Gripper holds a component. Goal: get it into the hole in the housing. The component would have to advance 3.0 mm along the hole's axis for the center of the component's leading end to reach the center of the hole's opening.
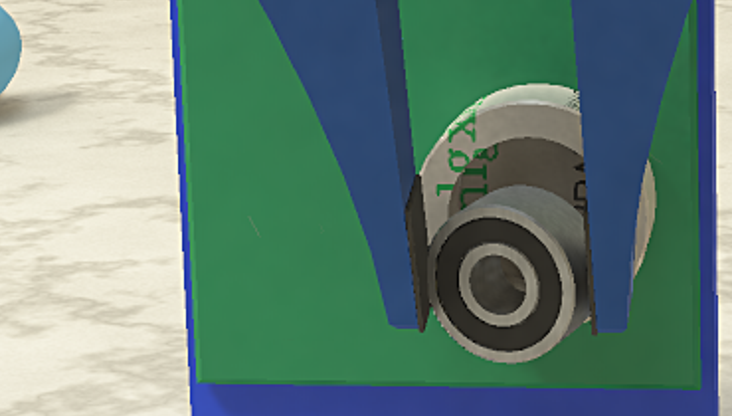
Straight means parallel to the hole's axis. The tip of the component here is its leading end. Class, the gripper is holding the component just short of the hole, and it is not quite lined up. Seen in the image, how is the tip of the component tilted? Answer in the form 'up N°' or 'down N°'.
up 4°
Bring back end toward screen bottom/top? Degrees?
Toward screen top, 4°
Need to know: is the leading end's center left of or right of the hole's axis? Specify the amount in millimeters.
Right, 0.2 mm
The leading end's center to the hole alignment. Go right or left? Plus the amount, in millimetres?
Left, 0.2 mm
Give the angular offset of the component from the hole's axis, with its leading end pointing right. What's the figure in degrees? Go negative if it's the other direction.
17
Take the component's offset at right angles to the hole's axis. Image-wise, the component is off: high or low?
Low
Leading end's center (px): (528, 263)
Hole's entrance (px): (529, 218)
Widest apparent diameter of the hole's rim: 166 px
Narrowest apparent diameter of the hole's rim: 159 px
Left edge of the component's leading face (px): (455, 253)
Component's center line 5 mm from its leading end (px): (511, 275)
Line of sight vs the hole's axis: 14°
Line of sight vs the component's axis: 29°
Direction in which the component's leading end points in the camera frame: [0.43, -0.23, 0.87]
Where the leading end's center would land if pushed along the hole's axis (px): (531, 257)
